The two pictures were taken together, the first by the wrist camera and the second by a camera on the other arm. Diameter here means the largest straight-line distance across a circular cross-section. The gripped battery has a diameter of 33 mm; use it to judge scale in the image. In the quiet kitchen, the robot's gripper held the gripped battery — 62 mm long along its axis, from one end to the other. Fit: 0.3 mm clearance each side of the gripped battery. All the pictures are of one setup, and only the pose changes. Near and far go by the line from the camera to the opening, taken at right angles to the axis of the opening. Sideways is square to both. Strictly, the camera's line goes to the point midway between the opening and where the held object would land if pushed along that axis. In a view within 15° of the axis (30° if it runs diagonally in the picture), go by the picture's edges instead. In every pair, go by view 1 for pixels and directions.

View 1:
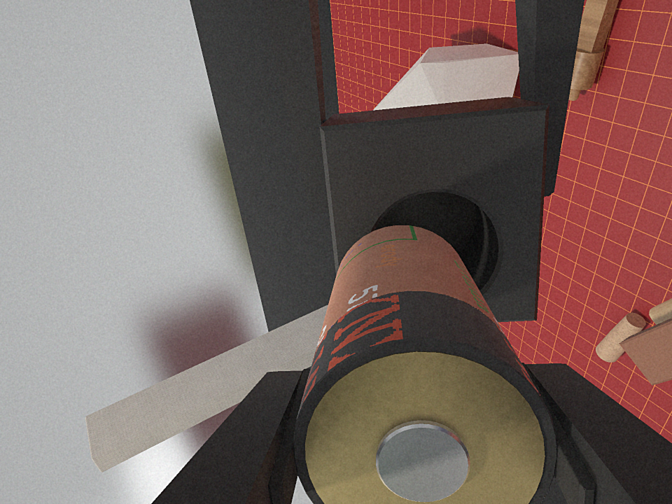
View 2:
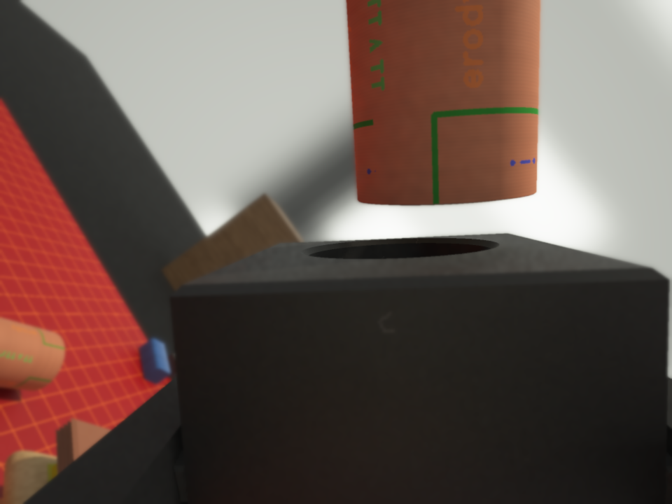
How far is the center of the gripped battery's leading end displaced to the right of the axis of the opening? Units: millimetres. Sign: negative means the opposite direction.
-10

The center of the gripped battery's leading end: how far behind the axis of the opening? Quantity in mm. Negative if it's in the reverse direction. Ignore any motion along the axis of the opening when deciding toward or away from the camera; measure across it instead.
4

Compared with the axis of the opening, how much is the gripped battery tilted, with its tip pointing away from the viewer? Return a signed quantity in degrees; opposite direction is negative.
5

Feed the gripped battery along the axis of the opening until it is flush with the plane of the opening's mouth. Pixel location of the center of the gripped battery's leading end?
(399, 274)

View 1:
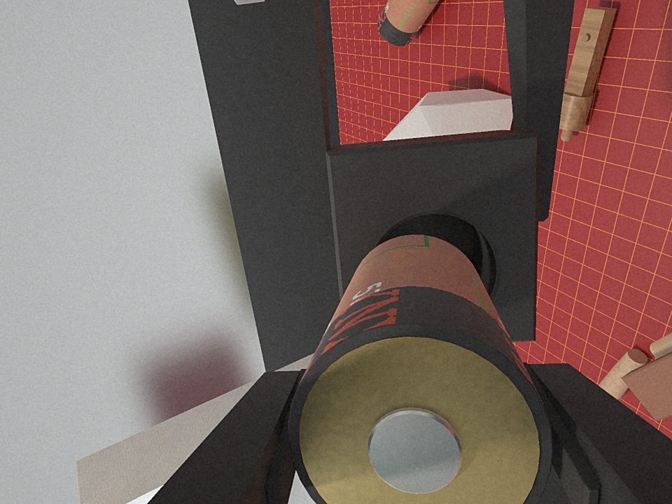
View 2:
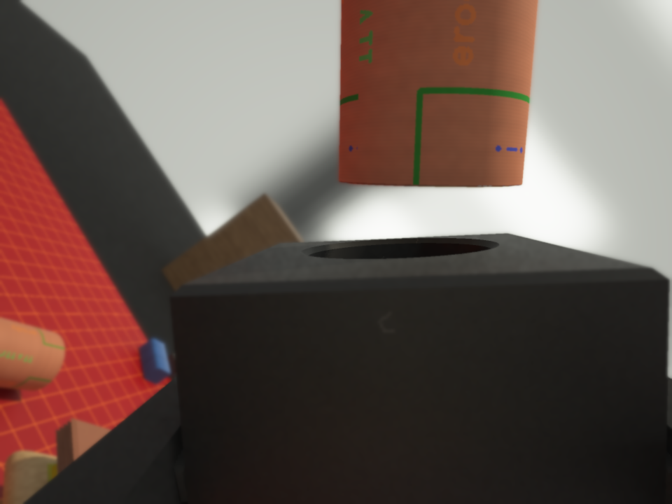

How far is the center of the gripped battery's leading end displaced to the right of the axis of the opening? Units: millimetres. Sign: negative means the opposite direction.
-6

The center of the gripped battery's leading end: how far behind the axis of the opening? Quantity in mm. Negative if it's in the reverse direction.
1

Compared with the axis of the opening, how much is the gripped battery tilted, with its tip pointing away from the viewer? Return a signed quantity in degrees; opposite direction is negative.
5

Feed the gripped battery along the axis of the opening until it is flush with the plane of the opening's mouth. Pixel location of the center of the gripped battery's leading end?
(412, 283)

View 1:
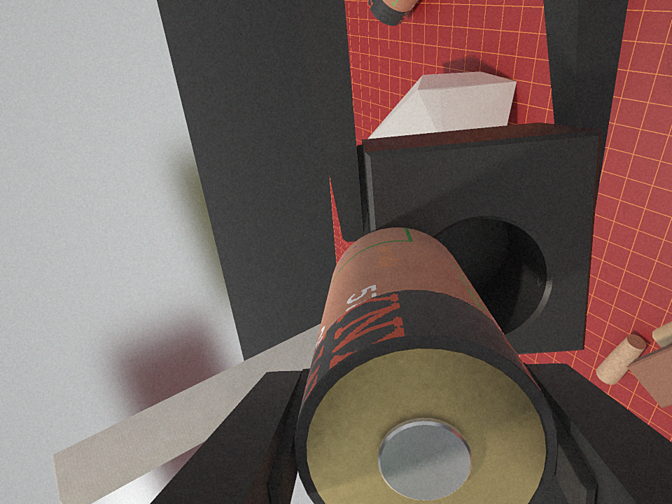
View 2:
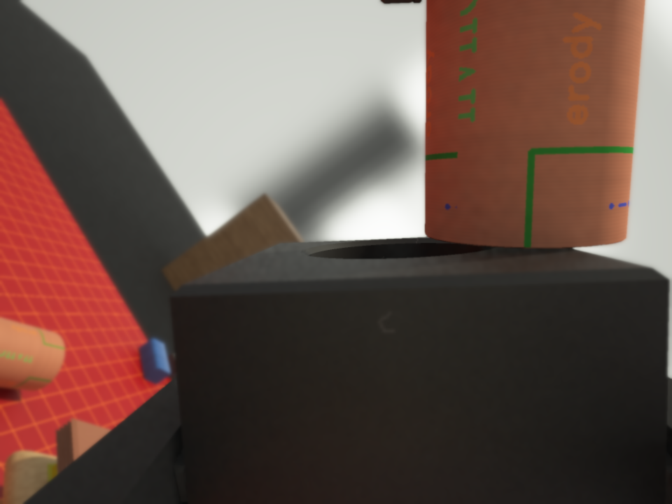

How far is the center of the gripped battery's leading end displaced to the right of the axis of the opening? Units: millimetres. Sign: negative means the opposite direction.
-20

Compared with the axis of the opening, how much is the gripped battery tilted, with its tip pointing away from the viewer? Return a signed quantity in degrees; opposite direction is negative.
4

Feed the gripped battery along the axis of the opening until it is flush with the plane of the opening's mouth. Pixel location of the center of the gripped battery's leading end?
(395, 289)

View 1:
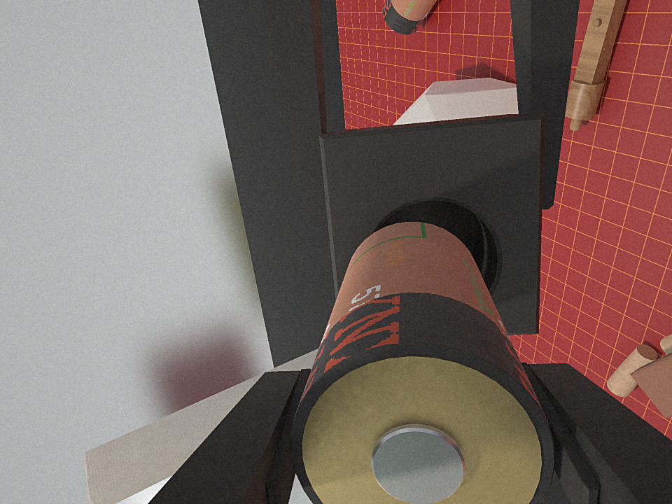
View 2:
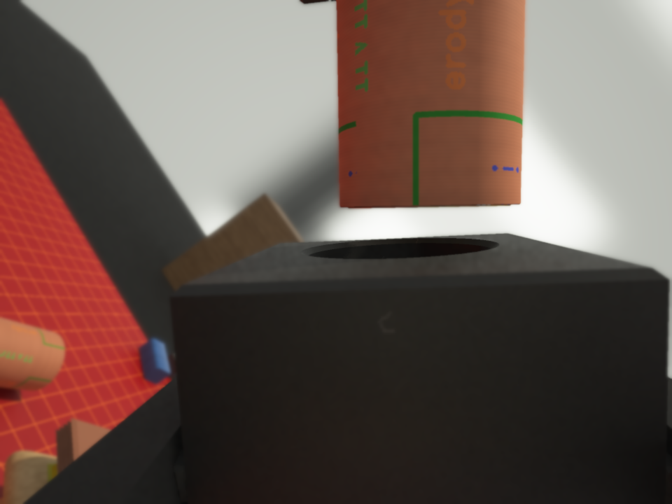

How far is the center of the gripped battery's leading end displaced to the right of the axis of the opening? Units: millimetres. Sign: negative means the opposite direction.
-6

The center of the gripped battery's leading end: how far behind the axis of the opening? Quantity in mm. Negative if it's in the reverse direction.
2

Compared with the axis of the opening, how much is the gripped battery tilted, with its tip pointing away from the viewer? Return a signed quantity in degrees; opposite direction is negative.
0

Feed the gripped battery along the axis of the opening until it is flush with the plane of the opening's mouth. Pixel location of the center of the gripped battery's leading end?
(410, 276)

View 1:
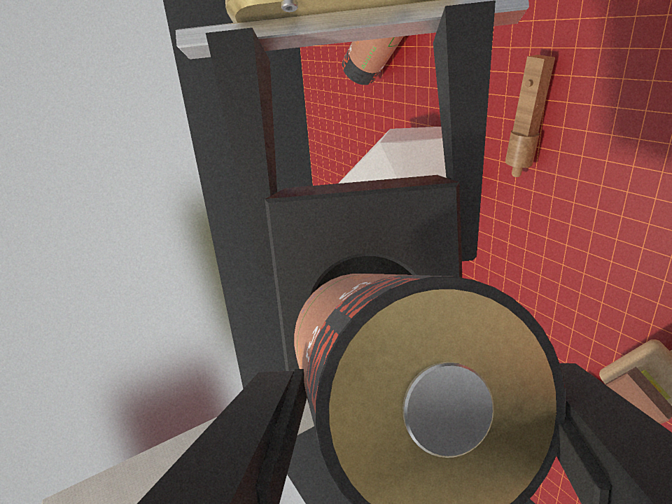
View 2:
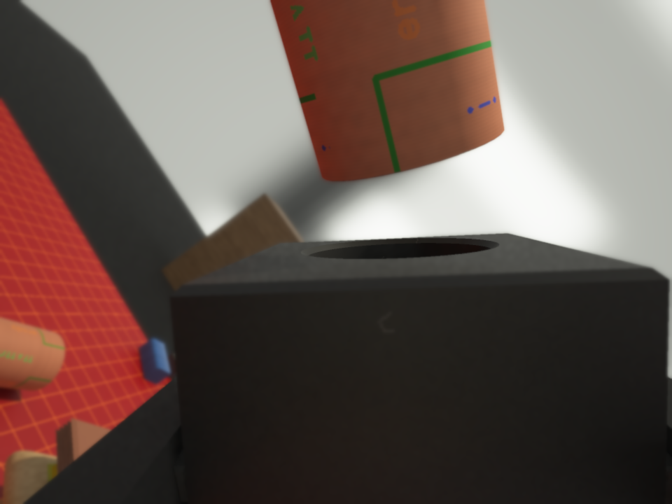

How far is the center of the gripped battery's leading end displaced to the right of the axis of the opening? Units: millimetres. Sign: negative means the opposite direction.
-3

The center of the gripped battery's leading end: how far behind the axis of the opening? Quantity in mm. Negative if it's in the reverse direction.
1

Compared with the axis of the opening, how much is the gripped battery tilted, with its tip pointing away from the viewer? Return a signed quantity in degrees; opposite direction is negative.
15

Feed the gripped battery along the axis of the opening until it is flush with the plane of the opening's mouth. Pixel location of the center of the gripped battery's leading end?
(358, 314)

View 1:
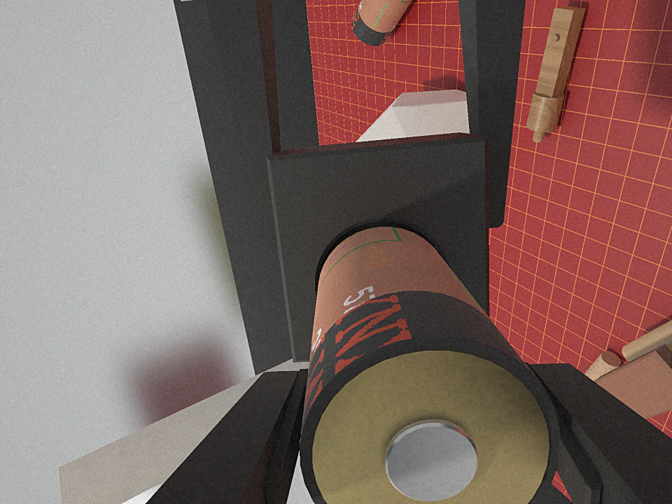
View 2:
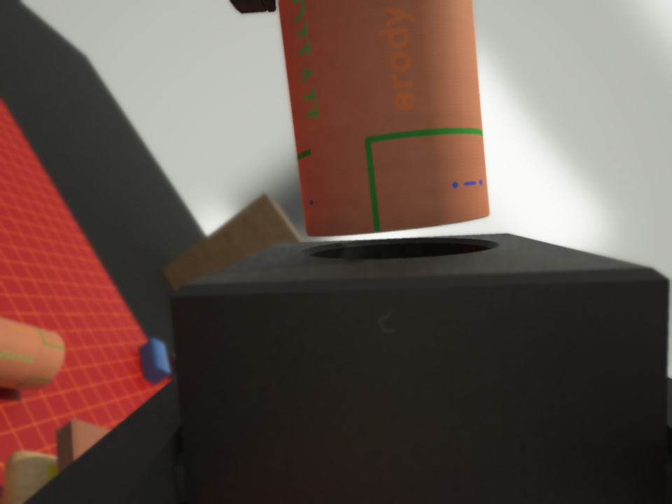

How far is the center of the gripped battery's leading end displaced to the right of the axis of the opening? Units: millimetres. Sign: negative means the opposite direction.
0

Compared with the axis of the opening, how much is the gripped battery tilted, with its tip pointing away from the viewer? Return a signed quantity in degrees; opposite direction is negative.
0

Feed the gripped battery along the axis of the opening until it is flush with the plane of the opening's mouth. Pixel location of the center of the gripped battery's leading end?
(382, 285)
